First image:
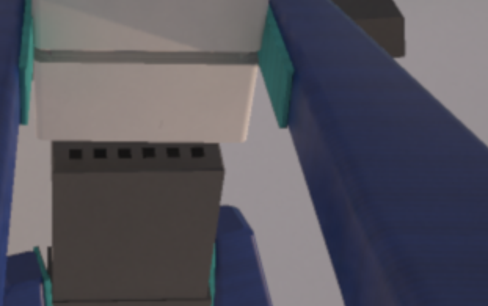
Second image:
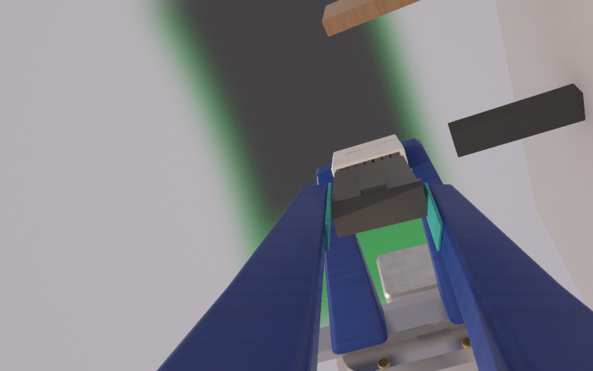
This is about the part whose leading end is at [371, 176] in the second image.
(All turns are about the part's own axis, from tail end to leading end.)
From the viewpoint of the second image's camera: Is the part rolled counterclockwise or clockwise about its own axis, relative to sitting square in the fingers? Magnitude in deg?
counterclockwise, 14°
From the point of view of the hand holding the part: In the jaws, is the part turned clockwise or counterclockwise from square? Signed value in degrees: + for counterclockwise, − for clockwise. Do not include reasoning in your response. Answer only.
14
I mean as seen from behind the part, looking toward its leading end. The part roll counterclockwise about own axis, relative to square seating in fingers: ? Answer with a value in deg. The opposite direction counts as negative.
14
